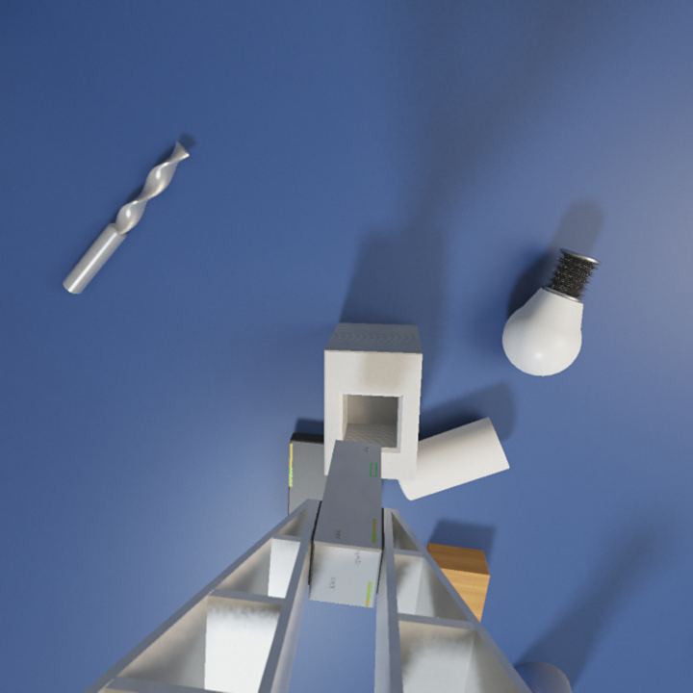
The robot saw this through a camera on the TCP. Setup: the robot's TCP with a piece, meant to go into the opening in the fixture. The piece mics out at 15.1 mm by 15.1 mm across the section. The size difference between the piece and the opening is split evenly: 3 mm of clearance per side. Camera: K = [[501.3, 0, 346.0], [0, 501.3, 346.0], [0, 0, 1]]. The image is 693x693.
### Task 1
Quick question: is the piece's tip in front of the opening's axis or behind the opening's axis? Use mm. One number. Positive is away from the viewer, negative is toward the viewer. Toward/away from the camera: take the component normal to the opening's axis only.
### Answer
3.2
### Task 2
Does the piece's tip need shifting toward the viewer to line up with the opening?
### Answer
yes
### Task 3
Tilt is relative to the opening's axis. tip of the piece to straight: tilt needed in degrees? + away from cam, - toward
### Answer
-2°
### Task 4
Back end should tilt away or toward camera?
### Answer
away
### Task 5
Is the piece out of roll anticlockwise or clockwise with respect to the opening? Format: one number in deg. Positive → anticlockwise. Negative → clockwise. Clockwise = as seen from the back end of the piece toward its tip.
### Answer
-5
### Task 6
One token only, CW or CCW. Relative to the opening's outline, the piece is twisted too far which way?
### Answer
CW
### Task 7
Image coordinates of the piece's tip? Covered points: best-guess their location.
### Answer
[356, 462]
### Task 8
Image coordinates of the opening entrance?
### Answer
[369, 422]
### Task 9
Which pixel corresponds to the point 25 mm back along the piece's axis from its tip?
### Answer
[351, 503]
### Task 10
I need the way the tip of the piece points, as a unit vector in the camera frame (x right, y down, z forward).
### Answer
[0.07, -0.23, 0.97]
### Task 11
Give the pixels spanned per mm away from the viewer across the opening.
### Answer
2.5
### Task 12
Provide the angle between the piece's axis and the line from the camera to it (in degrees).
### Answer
27
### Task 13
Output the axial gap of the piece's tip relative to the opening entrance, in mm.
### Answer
25.6
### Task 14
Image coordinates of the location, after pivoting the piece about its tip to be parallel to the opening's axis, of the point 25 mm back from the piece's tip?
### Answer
[349, 506]
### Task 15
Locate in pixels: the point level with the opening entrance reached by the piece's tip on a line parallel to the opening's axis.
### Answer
[361, 429]
